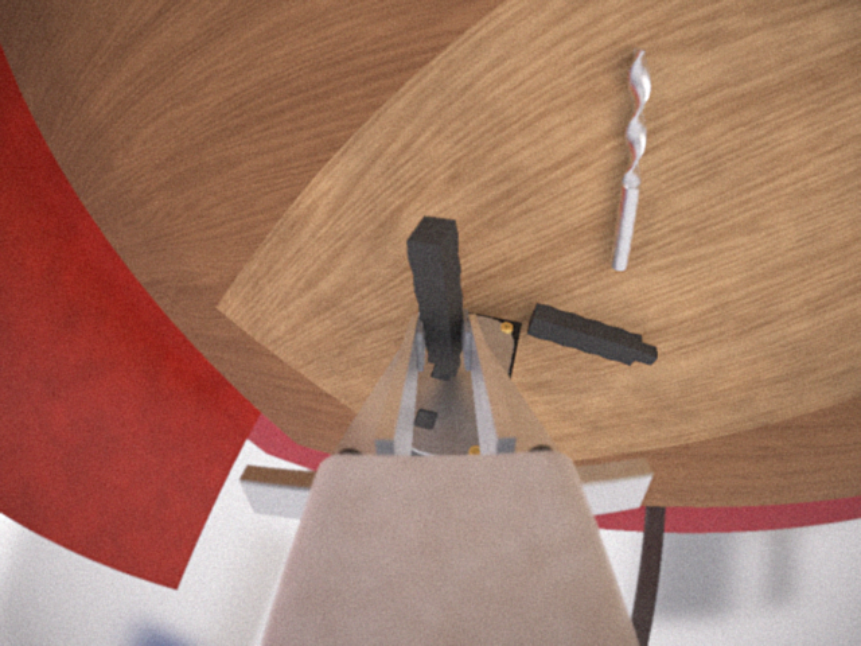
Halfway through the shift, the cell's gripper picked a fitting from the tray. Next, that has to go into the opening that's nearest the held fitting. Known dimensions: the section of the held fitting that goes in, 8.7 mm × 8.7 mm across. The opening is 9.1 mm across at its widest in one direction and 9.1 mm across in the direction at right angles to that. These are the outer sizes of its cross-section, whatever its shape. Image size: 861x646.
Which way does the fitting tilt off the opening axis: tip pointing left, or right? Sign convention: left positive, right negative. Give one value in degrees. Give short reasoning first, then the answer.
Tip at (449, 367)
50 mm back along its center line: (439, 288)
If it were straight, that would be at (446, 290)
The difference has a component of 7.1 px left
At about 2.82 px/mm, that's 7.1 / 2.82 = 2.5 mm
Its back end leans asin(2.5 / 50) = 3° that way, so its tip points right
Answer: -3
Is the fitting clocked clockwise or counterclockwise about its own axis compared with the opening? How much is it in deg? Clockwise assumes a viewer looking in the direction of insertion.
clockwise, 5°
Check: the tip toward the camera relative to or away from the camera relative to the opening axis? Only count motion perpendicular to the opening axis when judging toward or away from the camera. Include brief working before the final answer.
Tip at (449, 367), opening at (442, 371)
Gap along the axis ≈ 5.0 mm
Pushed straight in, it lands at (449, 373)
Its miss has a component of 2.5 px toward the camera
Scale that way ≈ 1.8 px/mm
Offset = 2.5 / 1.8 = 1.4 mm
Answer: toward
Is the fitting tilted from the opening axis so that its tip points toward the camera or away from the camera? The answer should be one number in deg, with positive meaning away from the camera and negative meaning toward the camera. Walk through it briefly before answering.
Tip at (449, 367)
50 mm back along its center line: (439, 288)
If it were straight, that would be at (446, 290)
The difference has a component of 1.9 px away from the camera
At about 2.0 px/mm, that's 1.9 / 2.0 = 1.0 mm
Its back end leans asin(1.0 / 50) = 1° that way, so its tip points toward the camera
Answer: -1
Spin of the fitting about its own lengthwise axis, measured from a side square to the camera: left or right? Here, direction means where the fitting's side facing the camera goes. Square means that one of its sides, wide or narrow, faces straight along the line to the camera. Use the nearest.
left
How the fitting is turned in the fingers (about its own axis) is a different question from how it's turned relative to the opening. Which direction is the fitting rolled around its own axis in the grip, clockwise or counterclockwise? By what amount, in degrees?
clockwise, 21°
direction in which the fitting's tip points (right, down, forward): [0.09, 0.66, 0.75]
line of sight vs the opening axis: 33°
